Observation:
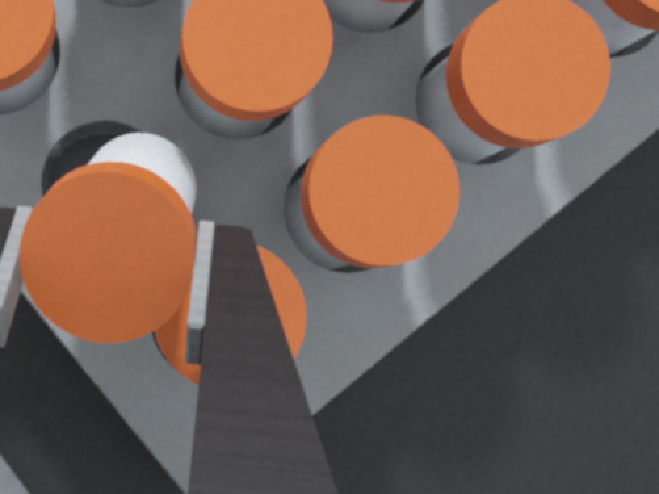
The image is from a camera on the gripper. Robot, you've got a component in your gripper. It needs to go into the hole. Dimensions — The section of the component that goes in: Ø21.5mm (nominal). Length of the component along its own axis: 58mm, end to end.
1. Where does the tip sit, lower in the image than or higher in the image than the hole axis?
lower
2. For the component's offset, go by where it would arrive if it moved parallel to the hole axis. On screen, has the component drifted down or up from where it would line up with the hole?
Down
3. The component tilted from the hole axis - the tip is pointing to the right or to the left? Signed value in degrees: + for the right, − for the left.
6
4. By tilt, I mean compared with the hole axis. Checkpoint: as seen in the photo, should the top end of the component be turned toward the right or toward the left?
right
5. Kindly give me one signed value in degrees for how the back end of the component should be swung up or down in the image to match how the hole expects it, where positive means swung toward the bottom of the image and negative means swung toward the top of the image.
-17°
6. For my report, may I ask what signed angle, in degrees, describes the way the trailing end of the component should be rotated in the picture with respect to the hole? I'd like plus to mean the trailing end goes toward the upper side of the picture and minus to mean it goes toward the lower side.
+17°
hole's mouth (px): [105, 184]
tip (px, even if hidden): [140, 187]
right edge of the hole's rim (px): [169, 184]
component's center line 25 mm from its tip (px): [128, 213]
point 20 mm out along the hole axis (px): [104, 170]
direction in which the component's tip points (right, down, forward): [0.09, -0.24, 0.97]
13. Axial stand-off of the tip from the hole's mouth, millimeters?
Hard to tell from nearly end-on: roughly 0 to 25 mm. A side view would settle it.
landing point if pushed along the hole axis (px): [140, 190]
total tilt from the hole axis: 18°
